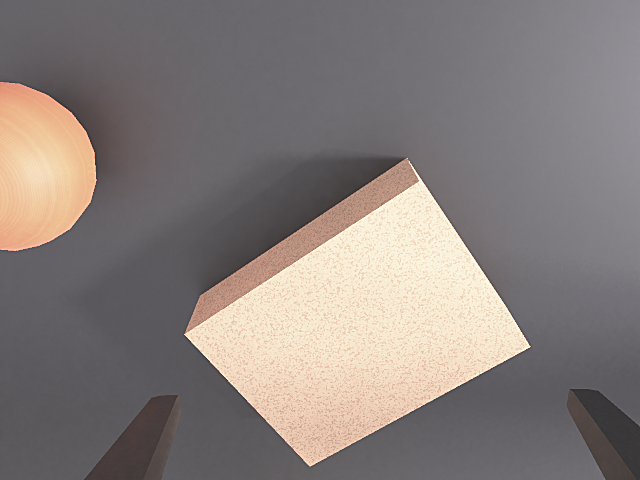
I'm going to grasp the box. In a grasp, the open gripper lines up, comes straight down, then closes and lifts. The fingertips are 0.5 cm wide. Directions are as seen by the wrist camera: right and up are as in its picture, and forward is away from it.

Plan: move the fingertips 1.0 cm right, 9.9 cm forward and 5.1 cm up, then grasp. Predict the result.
It slips out as the fingers close.
